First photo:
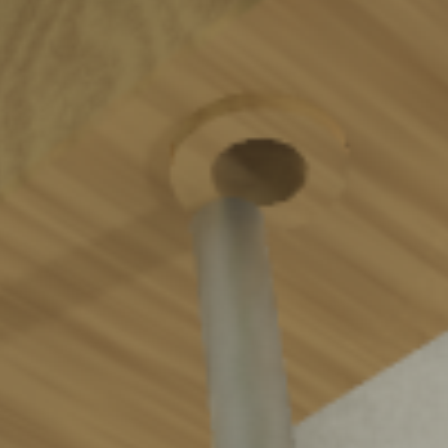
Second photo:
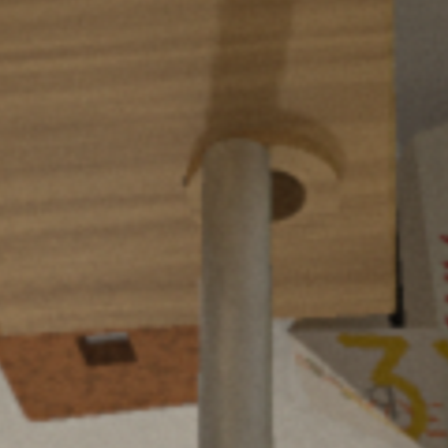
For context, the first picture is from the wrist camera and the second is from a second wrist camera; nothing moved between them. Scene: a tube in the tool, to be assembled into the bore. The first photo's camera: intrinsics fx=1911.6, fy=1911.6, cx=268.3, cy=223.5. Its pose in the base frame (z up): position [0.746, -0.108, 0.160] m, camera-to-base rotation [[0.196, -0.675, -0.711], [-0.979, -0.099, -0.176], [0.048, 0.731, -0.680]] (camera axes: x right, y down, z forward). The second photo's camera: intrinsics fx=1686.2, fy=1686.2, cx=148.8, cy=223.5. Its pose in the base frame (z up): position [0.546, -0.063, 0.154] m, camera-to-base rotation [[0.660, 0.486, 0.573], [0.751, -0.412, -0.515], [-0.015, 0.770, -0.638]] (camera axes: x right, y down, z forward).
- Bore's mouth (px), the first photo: (259, 173)
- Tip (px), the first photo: (227, 223)
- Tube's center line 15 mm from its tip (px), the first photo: (244, 364)
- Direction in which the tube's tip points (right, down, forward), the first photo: [-0.10, -0.72, 0.69]
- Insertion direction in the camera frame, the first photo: [-0.05, -0.73, 0.68]
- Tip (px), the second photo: (236, 160)
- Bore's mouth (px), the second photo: (263, 196)
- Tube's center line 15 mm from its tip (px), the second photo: (236, 299)
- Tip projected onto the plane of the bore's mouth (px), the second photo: (236, 157)
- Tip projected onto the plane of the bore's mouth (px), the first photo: (227, 220)
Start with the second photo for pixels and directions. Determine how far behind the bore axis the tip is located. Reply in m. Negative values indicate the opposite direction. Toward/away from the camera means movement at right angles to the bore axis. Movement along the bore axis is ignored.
-0.006
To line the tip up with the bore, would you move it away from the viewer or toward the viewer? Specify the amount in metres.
Away, 0.006 m
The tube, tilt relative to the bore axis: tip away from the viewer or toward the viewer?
Toward
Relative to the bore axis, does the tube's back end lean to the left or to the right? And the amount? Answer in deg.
Left, 1°
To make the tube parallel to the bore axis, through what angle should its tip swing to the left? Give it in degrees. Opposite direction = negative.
1
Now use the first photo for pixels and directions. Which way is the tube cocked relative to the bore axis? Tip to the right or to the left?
Left
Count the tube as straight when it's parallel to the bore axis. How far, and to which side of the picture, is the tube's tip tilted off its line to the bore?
3° to the left
